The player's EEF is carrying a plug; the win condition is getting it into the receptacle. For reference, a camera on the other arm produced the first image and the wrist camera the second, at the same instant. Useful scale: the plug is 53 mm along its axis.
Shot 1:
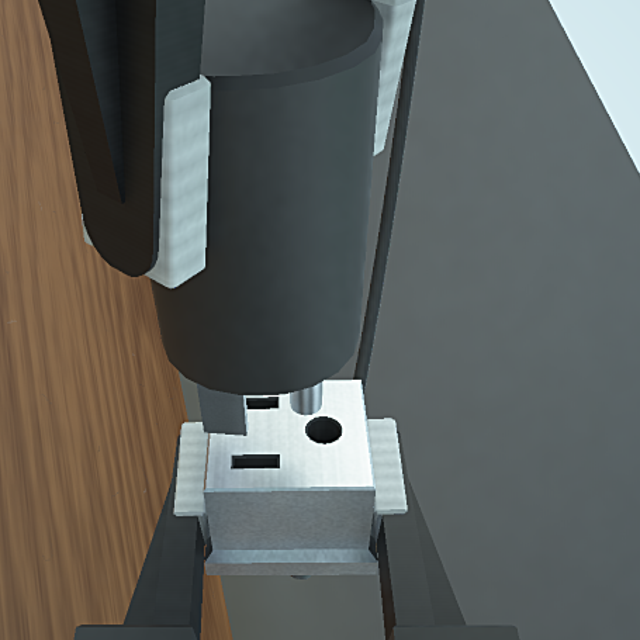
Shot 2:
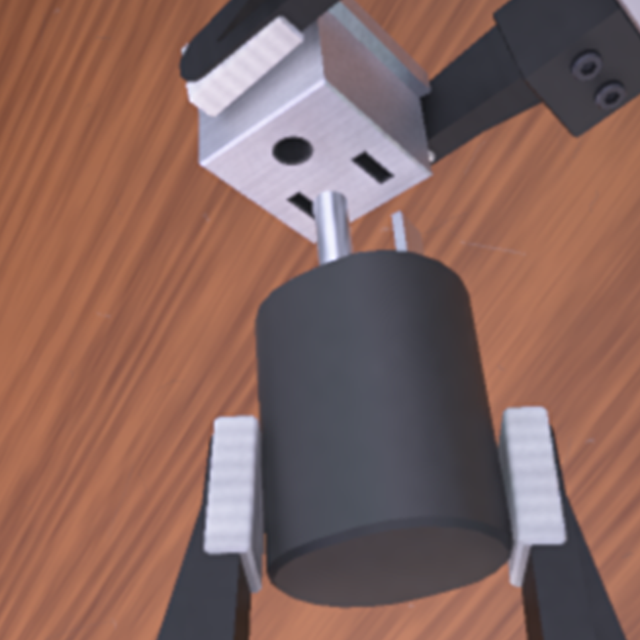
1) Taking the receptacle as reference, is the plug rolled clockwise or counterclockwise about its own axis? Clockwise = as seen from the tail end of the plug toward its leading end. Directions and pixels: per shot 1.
clockwise
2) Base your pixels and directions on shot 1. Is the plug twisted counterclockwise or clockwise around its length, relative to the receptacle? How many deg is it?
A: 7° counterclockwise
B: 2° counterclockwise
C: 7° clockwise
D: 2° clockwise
C
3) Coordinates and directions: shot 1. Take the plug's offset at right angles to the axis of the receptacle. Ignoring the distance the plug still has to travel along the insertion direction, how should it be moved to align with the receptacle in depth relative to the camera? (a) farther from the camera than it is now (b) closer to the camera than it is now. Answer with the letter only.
a
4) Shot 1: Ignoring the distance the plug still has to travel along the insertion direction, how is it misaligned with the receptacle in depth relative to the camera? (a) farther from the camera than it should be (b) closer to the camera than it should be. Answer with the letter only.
b
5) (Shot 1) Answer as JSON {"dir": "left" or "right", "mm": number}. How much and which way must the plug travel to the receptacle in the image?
{"dir": "right", "mm": 3.1}
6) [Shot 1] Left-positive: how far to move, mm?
-3.1 mm
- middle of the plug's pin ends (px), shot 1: [267, 403]
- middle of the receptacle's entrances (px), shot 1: [287, 430]
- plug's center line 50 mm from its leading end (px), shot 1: [249, 54]
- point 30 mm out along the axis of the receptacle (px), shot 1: [284, 279]
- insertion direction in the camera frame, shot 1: [0.06, 0.71, 0.70]
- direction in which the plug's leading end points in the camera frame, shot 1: [0.06, 0.71, 0.70]
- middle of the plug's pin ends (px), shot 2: [351, 221]
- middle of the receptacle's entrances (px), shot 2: [318, 171]
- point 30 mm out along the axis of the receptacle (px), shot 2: [334, 339]
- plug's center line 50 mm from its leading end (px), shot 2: [388, 546]
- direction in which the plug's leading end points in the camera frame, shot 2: [-0.08, -0.86, 0.51]
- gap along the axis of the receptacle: 0.0094 m
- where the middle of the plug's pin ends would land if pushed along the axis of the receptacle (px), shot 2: [345, 172]
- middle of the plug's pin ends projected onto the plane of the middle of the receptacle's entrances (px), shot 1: [269, 444]
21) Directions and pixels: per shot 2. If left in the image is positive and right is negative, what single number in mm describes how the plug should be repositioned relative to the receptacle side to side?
+4.0 mm
